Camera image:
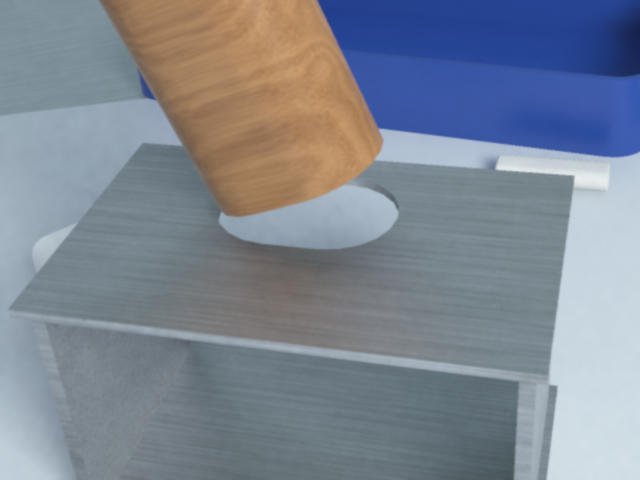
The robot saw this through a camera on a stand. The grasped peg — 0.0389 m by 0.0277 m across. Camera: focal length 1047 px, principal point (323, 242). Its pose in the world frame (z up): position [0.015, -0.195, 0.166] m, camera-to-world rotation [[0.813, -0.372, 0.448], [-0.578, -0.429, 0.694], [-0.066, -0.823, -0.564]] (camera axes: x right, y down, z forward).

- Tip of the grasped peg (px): (299, 172)
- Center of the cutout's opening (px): (307, 209)
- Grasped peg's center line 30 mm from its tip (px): (233, 47)
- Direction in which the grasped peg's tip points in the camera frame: [0.42, 0.79, 0.44]
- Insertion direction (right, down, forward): [0.07, 0.82, 0.56]
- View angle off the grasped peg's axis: 68°
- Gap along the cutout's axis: 9 mm
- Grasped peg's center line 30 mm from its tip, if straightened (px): (287, 39)
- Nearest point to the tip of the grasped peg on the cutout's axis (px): (304, 174)
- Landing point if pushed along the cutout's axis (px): (302, 206)

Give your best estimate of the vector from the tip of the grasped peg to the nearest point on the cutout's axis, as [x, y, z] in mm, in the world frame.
[0.2, -1.5, 0.0]

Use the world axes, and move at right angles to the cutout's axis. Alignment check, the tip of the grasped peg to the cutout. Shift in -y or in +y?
-y

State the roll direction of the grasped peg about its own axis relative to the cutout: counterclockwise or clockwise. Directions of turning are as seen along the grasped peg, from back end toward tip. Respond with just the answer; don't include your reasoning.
Clockwise

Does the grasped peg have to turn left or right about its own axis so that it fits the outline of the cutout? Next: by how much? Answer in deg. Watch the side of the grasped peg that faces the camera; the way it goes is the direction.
Right, 3°

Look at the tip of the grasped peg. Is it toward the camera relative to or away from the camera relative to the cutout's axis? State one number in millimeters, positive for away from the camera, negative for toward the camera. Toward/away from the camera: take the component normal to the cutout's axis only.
+1

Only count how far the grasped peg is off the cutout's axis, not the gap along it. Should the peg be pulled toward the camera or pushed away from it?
pulled

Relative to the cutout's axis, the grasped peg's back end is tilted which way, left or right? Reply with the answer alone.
Left

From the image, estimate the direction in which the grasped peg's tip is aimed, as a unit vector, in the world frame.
[0.25, -0.28, -0.93]

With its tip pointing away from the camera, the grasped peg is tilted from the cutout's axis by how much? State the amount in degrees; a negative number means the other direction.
-7

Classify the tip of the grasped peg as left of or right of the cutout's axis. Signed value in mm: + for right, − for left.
-1
